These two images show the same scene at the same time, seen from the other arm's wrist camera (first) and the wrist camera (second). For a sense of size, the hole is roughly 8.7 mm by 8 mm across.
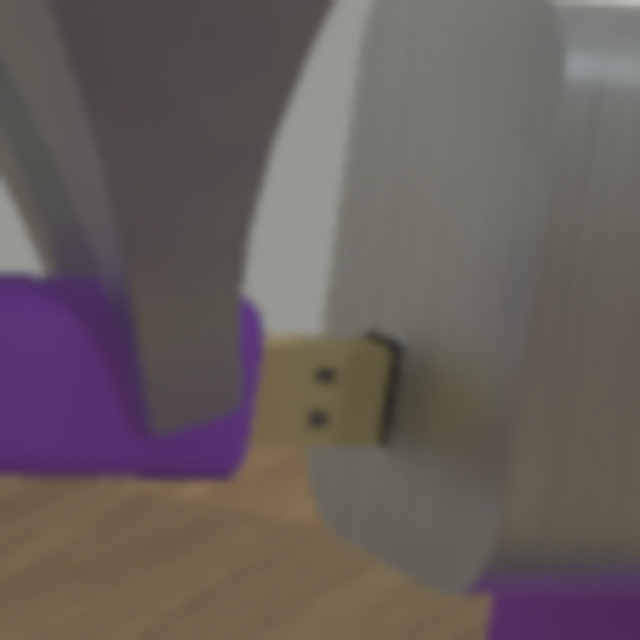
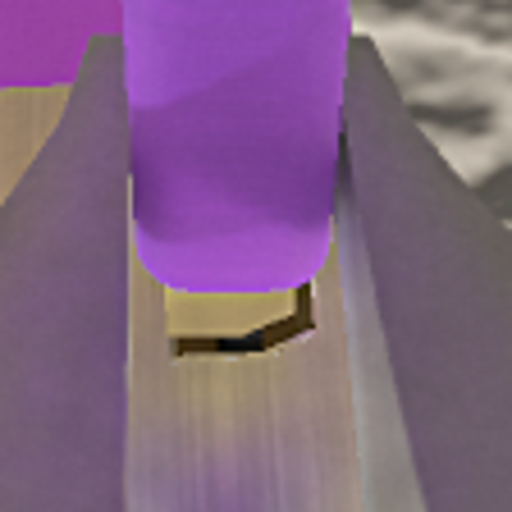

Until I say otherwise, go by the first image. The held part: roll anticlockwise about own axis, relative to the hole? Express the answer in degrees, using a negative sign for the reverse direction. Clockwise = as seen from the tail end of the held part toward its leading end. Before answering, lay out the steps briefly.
Across its leading end, its midline runs from (355, 436) to (371, 339)
Matched to the hole, that would run from (355, 436) to (370, 339)
So it's rolled about 2° clockwise
Answer: -2

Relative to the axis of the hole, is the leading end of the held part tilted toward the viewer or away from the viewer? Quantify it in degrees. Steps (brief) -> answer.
If it were straight, the held part would be seen about 61° from end-on
It's seen about 60° from end-on
Its tail end leans 61 - 60 = 1° toward the viewer, so its leading end points away from the viewer
Answer: 1° away

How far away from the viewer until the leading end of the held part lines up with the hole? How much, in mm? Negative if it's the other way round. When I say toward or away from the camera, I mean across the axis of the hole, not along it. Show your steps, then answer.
The first image: leading end at (363, 388), hole at (370, 384)
The second image: leading end at (228, 268), hole at (241, 279)
Let g be the gap along the axis, d the offset away from the first image's camera, and s the offset downward in the first image
s ≈ 0.3 mm
In the first image it looks 0.6 mm out along the axis: 0.87 g + 0.49 d = 0.6
In the second image it looks -0.8 mm across the axis (right is positive): 0.95 d - 0.32 s = -0.8
Solving: g = 1.1 mm, d = -0.7 mm
Answer: 0.7

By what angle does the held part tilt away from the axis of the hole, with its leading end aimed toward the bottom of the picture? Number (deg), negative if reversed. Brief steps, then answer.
Leading end at (363, 388)
20 mm back along its center line: (135, 378)
If it were straight, that would be at (133, 380)
The difference has a component of 1.8 px toward the top of the picture
At about 12.94 px/mm, that's 1.8 / 12.94 = 0.1 mm
Its tail end leans asin(0.1 / 20) = 0° that way
Answer: 0
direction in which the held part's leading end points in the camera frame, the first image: [0.93, 0.04, 0.37]
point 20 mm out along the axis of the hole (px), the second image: (250, 94)
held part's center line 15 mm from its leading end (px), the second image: (230, 135)
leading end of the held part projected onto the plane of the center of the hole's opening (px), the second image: (228, 278)
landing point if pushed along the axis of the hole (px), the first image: (375, 388)

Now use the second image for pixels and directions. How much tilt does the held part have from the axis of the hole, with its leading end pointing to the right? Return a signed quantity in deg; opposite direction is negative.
1
